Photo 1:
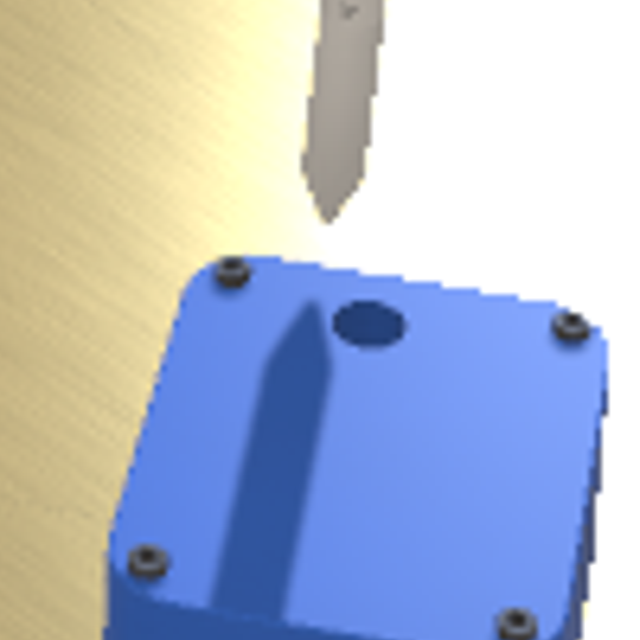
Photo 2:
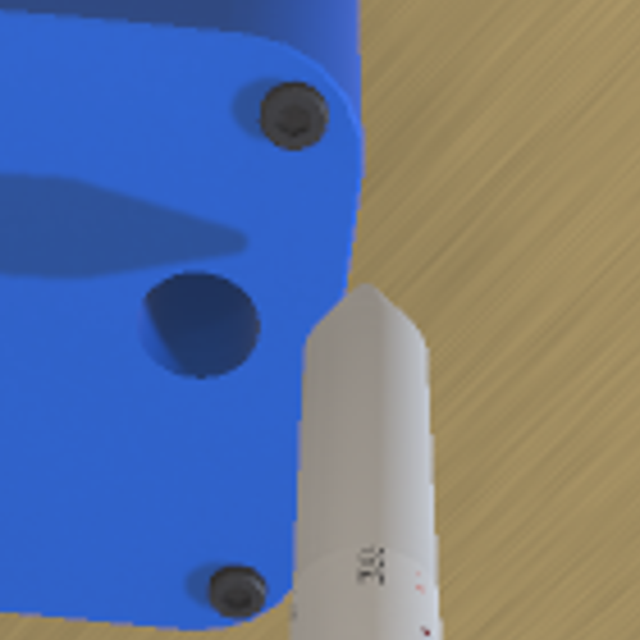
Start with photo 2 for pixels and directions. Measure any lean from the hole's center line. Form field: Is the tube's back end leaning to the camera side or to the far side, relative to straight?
The back end leans 3° to the far side.
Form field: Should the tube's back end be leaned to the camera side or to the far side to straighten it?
The back end should be leaned 3° to the camera side.
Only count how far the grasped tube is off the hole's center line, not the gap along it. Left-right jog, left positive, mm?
12.2 mm
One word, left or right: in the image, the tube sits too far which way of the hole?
right
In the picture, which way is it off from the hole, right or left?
right
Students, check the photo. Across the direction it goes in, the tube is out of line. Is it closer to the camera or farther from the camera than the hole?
Closer
